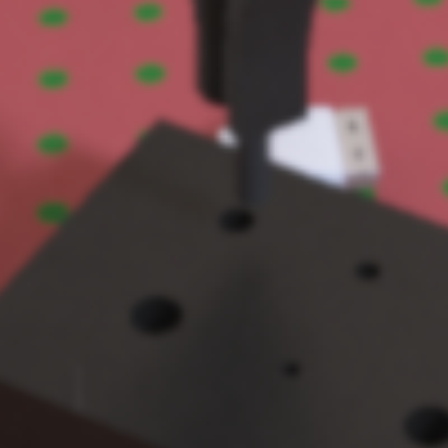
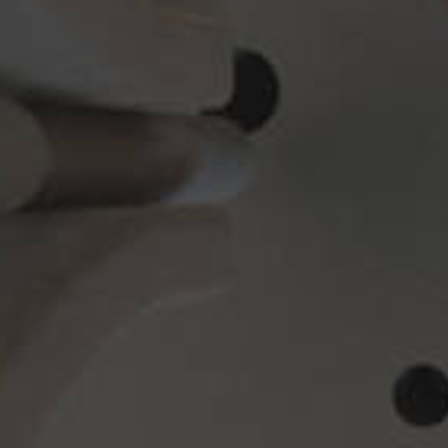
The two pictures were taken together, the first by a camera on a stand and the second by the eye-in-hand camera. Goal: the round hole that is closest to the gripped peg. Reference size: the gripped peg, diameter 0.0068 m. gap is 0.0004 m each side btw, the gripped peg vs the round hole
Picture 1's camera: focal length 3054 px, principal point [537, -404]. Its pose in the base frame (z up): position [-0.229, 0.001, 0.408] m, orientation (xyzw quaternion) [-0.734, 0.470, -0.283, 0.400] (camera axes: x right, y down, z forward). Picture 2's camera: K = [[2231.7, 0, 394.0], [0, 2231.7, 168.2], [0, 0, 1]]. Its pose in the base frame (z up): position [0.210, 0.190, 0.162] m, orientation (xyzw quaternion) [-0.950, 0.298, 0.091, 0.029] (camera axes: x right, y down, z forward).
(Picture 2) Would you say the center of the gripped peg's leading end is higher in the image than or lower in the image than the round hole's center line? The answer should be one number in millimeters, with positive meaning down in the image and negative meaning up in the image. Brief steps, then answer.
Tip at [212, 159], round hole at [236, 91]
Gap along the axis ≈ 11.2 mm
Pushed straight in, it lands at [248, 159]
Its miss has a component of 68.4 px down in the image
Scale that way ≈ 11.86 px/mm
Offset = 68.4 / 11.86 = 5.8 mm
Final answer: 5.8
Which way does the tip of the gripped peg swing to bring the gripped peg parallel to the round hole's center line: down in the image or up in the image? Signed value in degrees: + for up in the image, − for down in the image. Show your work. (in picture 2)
Tip at [212, 159]
30 mm back along its center line: [90, 157]
If it were straight, that would be at [90, 157]
The difference has a component of 0.0 px down in the image
At about 15.11 px/mm, that's 0.0 / 15.11 = 0.0 mm
Its back end leans asin(0.0 / 30) = 0° that way
Final answer: 0
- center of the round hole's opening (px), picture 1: [236, 220]
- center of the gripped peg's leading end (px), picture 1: [253, 194]
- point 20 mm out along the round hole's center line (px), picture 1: [235, 144]
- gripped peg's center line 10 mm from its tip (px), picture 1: [253, 156]
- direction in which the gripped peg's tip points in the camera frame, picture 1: [-0.04, 0.85, 0.52]
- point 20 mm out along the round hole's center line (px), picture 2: [168, 82]
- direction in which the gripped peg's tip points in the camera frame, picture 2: [0.19, 0.00, 0.98]
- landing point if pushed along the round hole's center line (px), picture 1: [254, 236]
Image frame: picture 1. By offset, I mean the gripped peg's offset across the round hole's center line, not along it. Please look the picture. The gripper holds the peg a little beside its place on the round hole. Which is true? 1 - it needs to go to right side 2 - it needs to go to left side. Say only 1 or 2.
2
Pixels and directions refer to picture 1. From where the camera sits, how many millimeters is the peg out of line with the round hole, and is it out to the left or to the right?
3.4 mm, to the right
